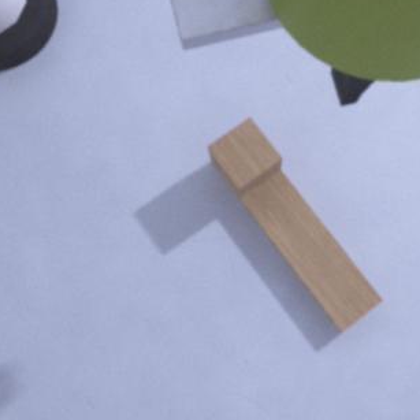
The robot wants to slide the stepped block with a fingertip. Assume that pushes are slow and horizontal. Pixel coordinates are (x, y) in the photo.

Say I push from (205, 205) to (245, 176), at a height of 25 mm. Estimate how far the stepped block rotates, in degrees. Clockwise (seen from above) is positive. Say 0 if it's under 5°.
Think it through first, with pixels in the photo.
In the photo, it goes mostly right.
The center of mass is at (278, 206). Projected to the push's height, it's at (278, 201).
The push's line passes above the center of mass.
Pushing right, above the center of mass, turns it clockwise.
Answer: 11
